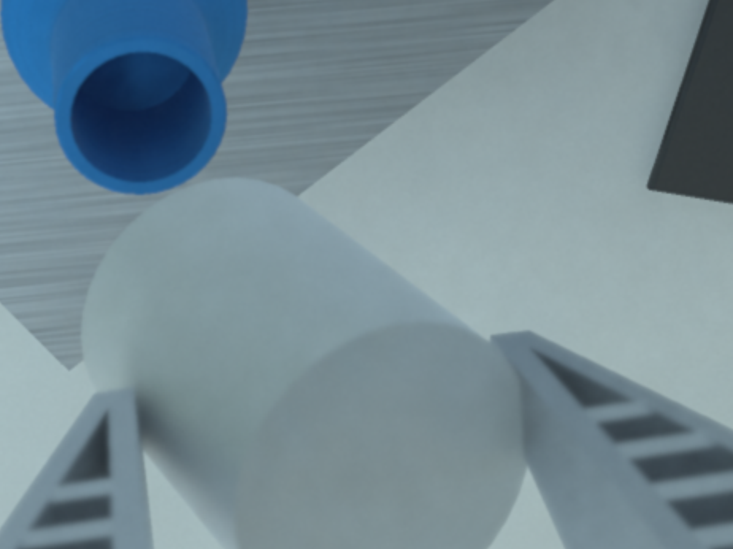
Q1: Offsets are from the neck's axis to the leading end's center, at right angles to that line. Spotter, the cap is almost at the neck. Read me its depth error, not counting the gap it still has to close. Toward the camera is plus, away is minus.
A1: -2 mm

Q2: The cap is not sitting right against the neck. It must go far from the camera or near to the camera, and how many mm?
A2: Near to the camera, by 2 mm.

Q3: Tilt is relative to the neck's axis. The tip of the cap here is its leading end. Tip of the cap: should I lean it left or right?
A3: Right.

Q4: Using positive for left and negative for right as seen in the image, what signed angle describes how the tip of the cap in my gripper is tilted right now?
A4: 19.2°

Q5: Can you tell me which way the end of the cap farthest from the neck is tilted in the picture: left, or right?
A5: Right

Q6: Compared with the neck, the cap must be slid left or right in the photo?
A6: Left

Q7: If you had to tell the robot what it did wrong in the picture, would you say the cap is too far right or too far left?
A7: I'd say it's too far right.
